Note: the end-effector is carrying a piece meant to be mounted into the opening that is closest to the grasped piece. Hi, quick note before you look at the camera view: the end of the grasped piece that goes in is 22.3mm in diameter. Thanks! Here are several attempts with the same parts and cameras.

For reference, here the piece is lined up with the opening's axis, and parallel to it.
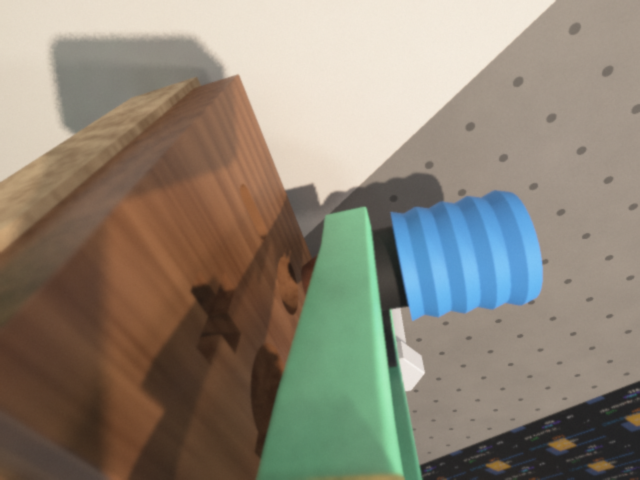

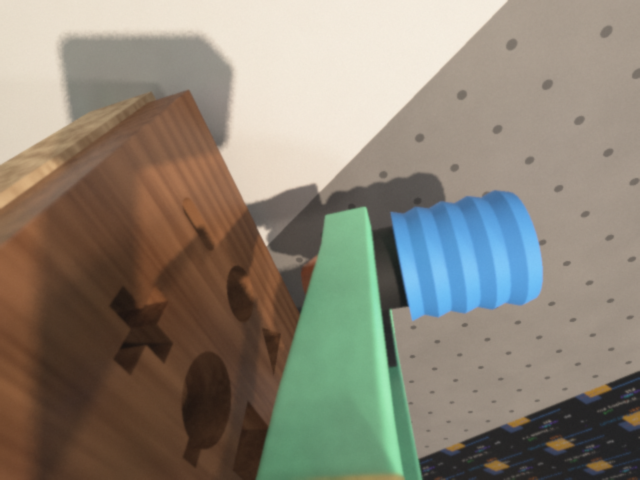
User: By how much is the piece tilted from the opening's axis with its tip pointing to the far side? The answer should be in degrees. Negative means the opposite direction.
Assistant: 0
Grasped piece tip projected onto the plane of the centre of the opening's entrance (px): (241, 294)
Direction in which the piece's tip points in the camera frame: [-0.96, 0.19, 0.21]

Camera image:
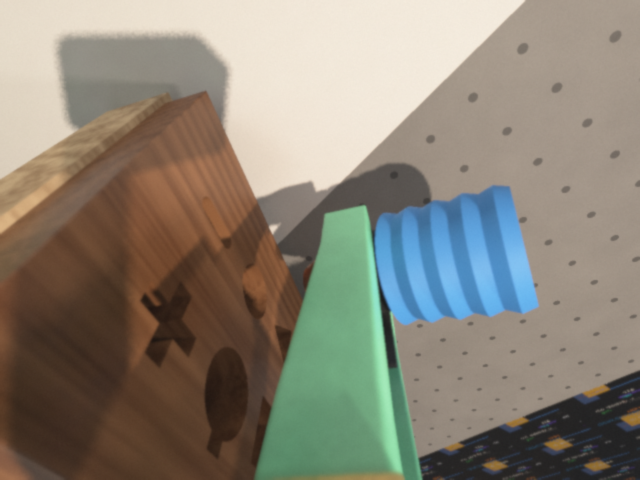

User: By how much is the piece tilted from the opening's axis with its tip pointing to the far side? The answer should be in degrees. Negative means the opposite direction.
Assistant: 17
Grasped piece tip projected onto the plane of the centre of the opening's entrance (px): (258, 292)
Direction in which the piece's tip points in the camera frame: [-0.85, 0.21, 0.48]

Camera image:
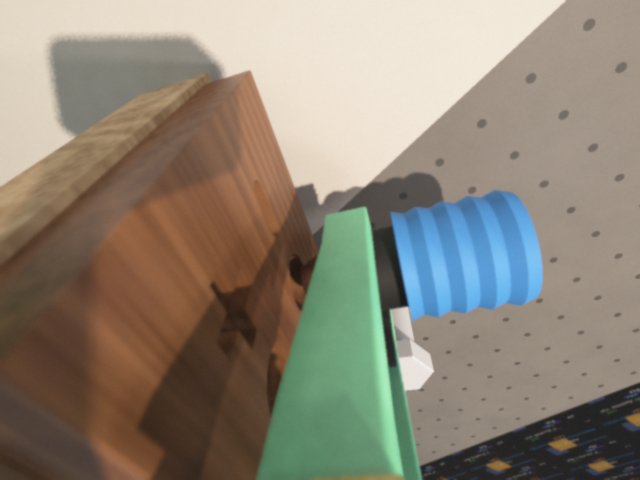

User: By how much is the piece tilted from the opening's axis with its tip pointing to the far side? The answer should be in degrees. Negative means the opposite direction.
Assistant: 0
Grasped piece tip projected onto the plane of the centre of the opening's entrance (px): (299, 283)
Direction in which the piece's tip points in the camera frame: [-0.96, 0.19, 0.21]

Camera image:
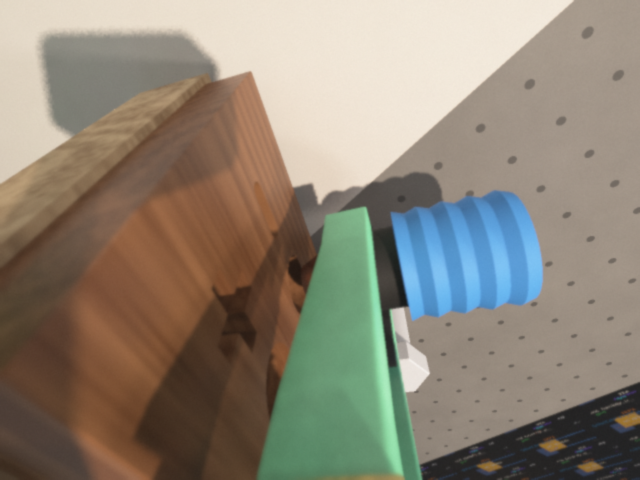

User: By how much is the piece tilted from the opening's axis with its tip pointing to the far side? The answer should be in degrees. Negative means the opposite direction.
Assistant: 1
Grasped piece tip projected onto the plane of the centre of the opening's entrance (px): (297, 283)
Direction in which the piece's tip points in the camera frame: [-0.96, 0.19, 0.21]

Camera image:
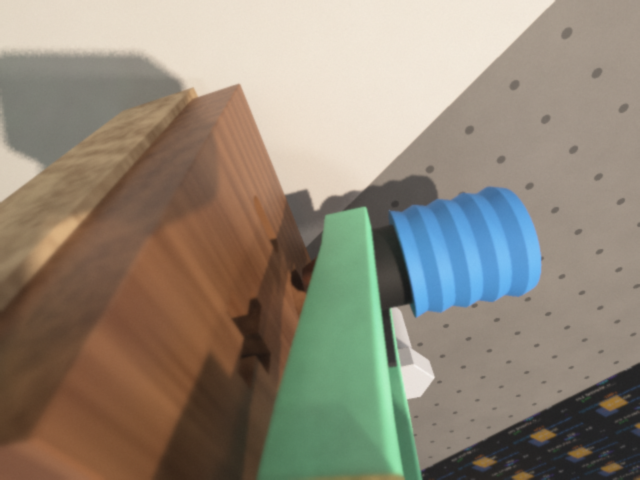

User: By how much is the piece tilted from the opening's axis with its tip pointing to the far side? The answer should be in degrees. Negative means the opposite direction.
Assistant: -1
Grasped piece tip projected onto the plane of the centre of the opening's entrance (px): (298, 286)
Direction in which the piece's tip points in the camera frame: [-0.97, 0.23, 0.12]

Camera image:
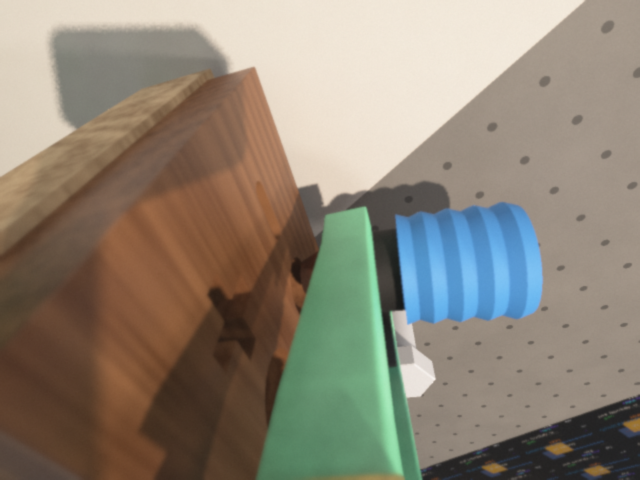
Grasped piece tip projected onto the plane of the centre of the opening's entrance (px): (301, 277)
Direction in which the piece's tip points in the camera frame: [-0.97, 0.11, 0.22]

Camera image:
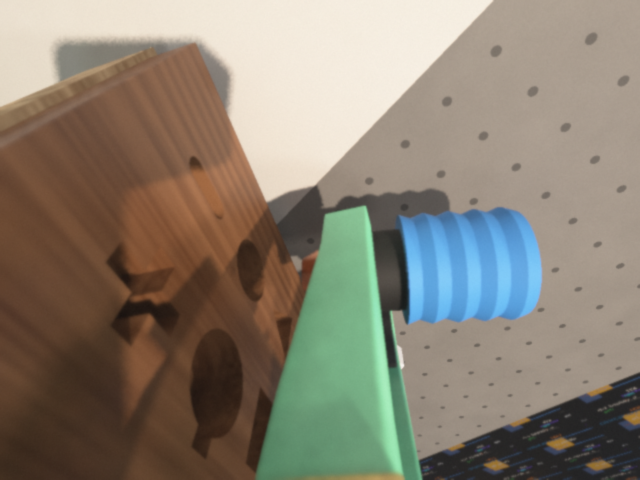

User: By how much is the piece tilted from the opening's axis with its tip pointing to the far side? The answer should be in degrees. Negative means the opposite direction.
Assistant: -6
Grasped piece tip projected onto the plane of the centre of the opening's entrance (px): (263, 282)
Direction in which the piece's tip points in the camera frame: [-0.99, 0.07, 0.11]
